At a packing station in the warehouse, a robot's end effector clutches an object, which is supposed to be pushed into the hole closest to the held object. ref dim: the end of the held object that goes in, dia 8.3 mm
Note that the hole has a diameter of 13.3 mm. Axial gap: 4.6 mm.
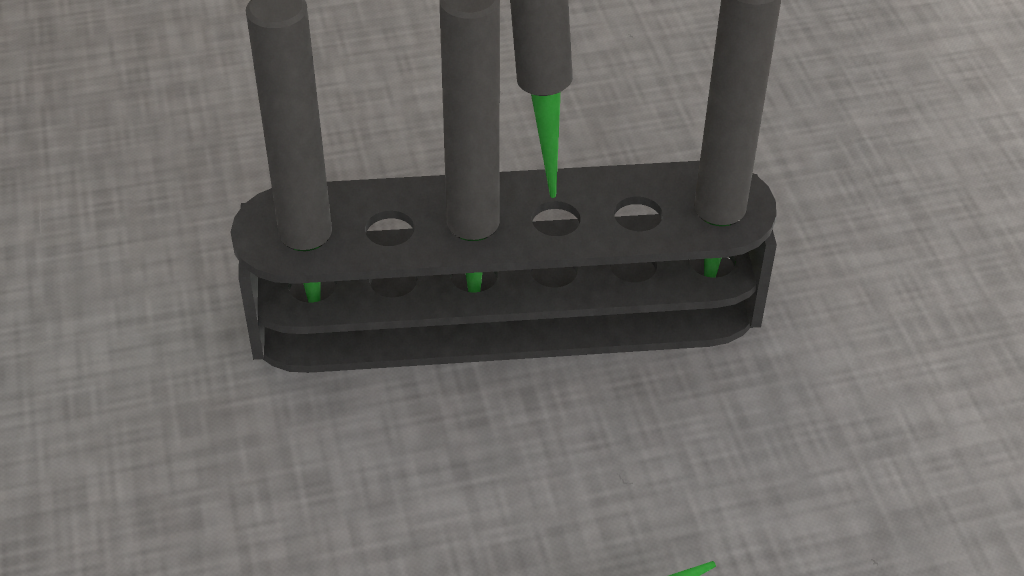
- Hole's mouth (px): (556, 218)
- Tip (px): (553, 195)
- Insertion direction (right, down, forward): [-0.01, 0.66, 0.75]
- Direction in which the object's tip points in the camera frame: [0.07, 0.74, 0.67]
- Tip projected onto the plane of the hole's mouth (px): (552, 207)
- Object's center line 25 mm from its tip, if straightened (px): (555, 127)
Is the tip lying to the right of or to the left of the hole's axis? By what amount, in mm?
Left, 1.0 mm
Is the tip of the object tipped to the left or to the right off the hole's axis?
Right
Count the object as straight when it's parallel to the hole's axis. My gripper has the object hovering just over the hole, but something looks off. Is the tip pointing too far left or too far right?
Too far right.
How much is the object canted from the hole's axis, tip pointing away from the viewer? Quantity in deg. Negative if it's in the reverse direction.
-6
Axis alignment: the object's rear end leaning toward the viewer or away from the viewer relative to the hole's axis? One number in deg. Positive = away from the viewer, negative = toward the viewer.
6
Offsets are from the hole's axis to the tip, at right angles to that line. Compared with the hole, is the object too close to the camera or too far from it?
Too far
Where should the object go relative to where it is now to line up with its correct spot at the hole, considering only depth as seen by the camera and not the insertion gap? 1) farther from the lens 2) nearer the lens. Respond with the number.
2
